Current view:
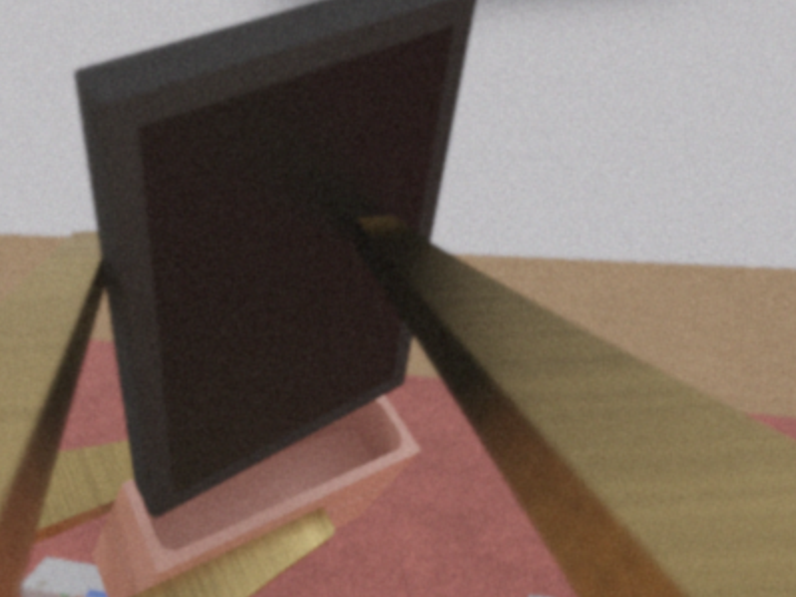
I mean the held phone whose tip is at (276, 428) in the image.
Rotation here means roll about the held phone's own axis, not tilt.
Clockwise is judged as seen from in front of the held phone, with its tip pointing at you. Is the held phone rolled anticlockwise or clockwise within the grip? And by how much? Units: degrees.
clockwise, 26 deg
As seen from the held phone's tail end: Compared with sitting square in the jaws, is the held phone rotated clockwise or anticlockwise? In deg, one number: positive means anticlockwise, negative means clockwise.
26
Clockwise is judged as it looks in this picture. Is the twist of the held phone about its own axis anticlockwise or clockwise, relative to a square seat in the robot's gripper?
anticlockwise
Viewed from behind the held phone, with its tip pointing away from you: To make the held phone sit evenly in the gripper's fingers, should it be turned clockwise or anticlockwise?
clockwise
